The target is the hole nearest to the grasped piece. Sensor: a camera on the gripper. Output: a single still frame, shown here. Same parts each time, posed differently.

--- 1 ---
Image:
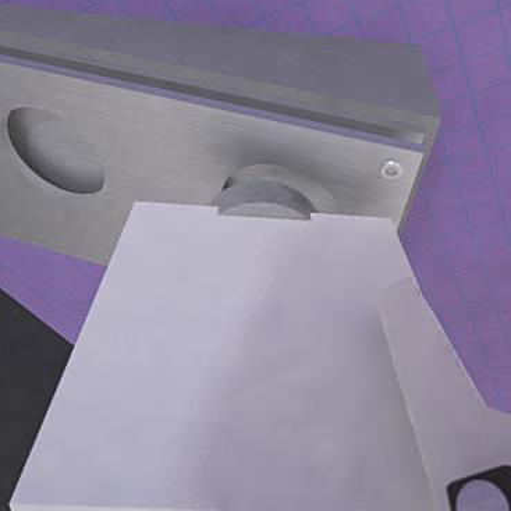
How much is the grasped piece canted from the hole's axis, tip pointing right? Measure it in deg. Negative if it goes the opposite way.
-14

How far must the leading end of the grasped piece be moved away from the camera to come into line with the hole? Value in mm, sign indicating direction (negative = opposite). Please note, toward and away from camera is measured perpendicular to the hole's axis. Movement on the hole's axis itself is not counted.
2.2

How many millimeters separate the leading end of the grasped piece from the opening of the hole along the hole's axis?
9.5 mm

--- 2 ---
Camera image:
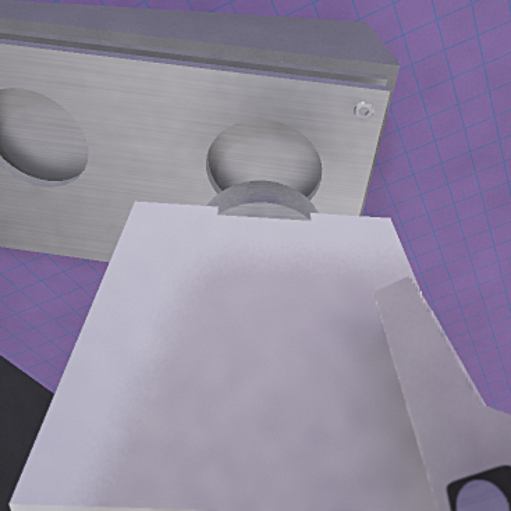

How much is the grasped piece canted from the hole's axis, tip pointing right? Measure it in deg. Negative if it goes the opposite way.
-6

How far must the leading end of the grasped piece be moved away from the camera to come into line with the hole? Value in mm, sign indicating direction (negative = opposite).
-1.3

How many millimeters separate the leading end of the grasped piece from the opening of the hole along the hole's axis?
23.5 mm

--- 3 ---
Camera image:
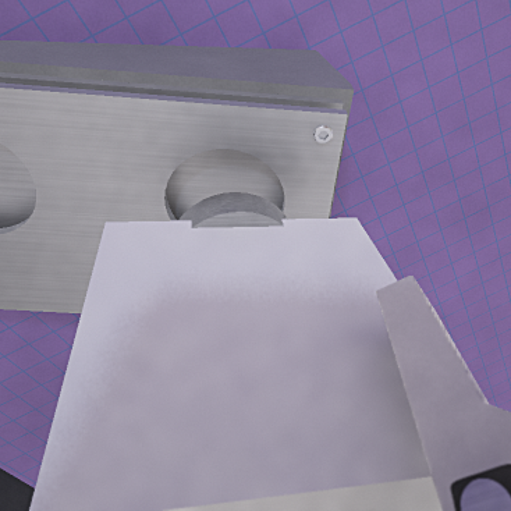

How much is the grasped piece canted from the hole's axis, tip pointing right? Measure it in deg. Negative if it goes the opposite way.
-8

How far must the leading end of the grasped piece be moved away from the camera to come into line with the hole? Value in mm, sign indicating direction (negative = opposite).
-0.6

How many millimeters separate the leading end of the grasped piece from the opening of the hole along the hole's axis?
16.9 mm

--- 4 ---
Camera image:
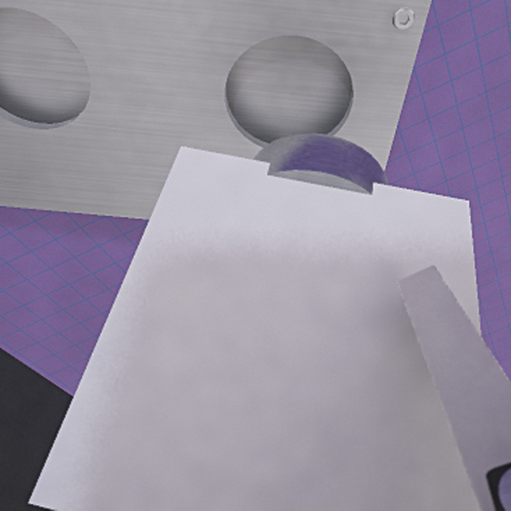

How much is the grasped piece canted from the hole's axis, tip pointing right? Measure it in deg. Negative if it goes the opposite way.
11

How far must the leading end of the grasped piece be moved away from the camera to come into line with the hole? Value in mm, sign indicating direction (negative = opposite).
-7.6

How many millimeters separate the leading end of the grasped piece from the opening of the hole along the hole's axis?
25.5 mm
